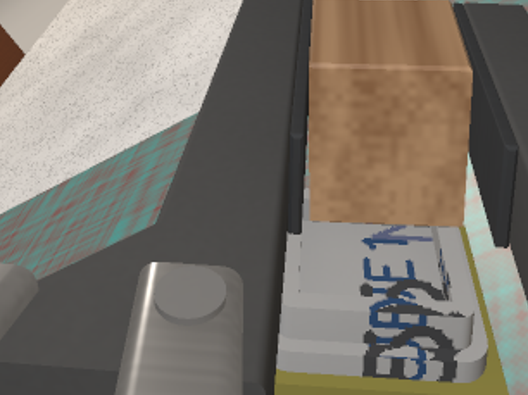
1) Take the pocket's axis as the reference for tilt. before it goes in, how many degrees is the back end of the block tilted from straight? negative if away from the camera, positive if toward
+3°

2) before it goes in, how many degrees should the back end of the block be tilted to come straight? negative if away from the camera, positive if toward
-3°

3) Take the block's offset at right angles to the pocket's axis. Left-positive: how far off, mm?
-1 mm

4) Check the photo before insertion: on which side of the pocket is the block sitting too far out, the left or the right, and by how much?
The right, 1 mm

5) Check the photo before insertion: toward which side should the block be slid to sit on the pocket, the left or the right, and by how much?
The left, 1 mm

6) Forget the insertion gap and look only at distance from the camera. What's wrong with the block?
Too close to the camera.
